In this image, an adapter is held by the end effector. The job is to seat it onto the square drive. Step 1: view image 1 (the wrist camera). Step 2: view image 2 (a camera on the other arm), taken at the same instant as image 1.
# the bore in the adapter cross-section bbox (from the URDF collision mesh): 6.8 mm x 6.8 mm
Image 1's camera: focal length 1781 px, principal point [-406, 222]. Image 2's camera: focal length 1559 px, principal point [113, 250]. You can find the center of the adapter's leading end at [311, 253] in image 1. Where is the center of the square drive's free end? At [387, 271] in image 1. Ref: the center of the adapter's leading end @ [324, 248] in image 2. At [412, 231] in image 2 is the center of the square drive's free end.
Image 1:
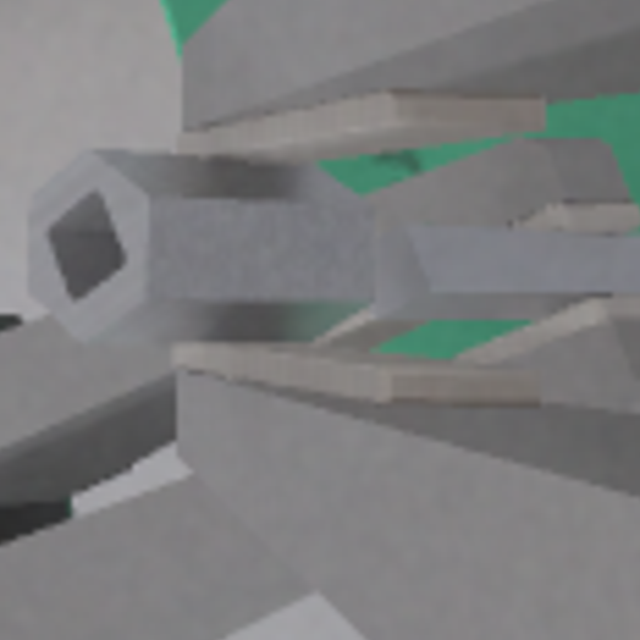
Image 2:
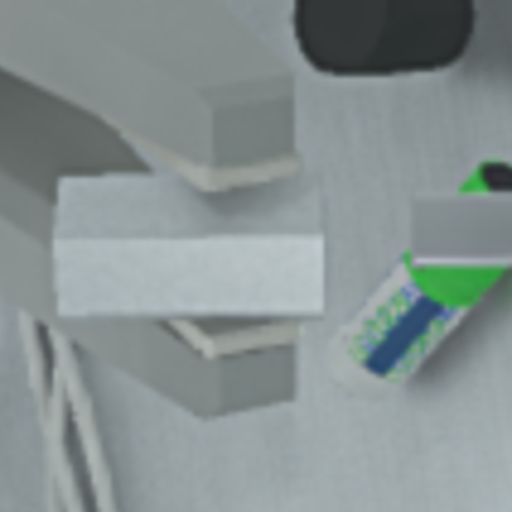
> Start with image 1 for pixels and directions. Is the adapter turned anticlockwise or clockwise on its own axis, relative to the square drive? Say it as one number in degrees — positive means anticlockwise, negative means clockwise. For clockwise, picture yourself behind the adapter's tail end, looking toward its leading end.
3

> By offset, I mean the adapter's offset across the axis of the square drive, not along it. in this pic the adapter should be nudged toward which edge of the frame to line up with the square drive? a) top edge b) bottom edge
b

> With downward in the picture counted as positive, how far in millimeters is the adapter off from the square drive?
-1.3 mm

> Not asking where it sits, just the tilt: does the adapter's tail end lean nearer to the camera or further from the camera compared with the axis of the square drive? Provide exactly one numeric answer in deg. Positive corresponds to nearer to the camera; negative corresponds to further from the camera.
0

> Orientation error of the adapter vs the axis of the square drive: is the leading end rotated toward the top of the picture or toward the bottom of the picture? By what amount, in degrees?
0°
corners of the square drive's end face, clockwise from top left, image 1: [346, 254], [403, 221], [431, 290], [372, 321]
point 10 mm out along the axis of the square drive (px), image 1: [303, 269]
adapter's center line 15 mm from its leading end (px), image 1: [176, 249]
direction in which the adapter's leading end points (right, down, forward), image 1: [0.89, 0.03, 0.45]
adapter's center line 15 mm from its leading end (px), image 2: [163, 249]
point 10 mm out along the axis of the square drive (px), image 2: [304, 232]
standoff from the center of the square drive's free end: 8.2 mm
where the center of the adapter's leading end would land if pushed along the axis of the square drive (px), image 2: [413, 247]
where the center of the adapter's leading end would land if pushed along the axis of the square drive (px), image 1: [380, 255]
